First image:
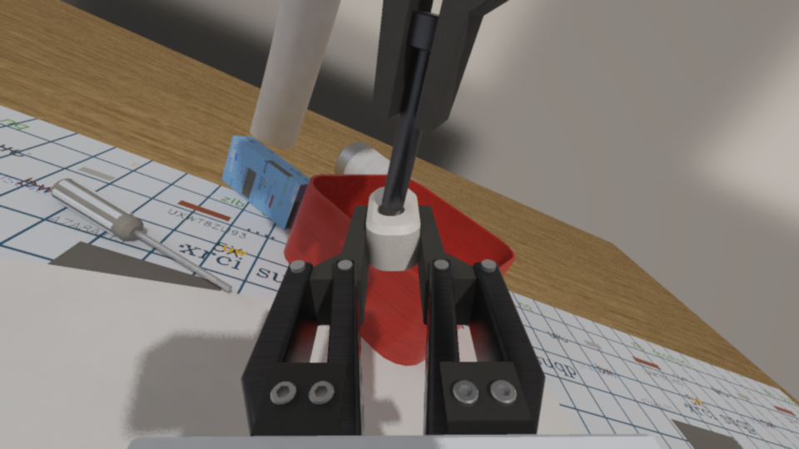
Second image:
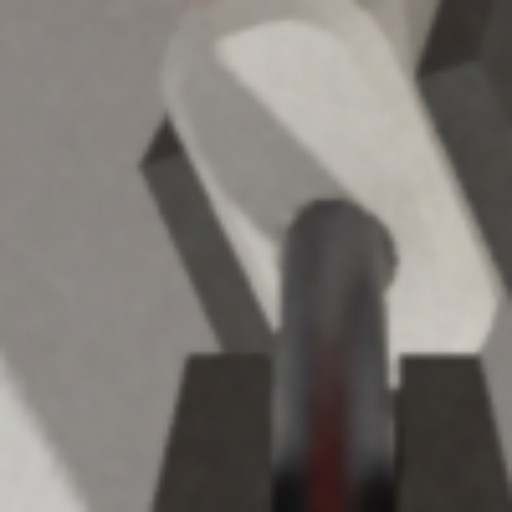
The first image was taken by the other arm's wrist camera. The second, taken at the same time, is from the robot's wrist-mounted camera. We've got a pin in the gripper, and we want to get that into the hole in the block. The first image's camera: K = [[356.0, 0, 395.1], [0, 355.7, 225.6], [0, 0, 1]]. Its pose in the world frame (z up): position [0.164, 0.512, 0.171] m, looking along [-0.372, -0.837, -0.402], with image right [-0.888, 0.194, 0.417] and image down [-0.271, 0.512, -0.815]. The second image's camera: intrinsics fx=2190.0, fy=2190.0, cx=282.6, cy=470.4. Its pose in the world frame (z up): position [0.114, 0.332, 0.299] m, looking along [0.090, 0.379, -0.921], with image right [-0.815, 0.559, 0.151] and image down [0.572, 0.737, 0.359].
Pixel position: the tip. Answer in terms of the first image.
[392, 205]
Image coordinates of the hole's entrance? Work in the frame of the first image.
[390, 209]
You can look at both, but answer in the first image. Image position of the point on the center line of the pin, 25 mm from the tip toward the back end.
[405, 145]
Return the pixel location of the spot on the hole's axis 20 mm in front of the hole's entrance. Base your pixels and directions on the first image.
[390, 160]
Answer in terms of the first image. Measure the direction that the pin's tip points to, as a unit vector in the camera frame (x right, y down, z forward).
[-0.19, 0.82, 0.54]
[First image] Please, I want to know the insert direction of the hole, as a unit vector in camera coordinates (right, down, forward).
[0.00, 0.86, 0.52]
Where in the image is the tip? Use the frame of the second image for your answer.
[333, 246]
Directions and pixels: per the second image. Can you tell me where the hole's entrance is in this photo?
[335, 256]
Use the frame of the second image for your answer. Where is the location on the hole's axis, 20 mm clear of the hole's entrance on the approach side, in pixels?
[285, 379]
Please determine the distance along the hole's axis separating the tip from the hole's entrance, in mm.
0.9
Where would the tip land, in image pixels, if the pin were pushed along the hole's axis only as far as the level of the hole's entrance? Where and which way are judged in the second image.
[335, 241]
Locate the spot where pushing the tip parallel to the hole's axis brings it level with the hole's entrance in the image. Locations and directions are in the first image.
[392, 207]
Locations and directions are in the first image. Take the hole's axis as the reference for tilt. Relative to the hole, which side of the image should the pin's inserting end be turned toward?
Right
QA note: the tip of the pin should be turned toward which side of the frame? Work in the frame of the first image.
Right
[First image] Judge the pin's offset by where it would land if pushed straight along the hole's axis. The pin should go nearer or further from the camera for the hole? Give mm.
Nearer, 1.3 mm.
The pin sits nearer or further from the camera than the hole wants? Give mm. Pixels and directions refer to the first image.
Further, 1.3 mm.
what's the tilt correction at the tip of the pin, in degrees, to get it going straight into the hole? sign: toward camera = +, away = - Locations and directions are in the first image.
+3°
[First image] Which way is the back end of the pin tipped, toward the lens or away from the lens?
Toward the lens
